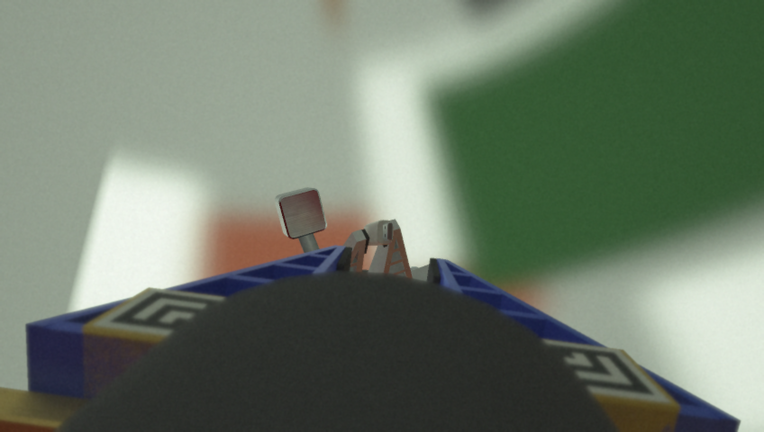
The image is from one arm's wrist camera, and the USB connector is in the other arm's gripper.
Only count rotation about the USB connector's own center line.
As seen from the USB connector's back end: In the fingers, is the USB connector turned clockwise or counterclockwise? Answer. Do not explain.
counterclockwise

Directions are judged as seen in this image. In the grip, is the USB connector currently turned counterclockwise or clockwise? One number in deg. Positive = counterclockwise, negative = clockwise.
-19

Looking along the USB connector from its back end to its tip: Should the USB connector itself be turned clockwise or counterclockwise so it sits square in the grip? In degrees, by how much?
clockwise, 19°

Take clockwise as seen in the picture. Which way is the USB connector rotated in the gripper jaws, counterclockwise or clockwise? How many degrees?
clockwise, 19°
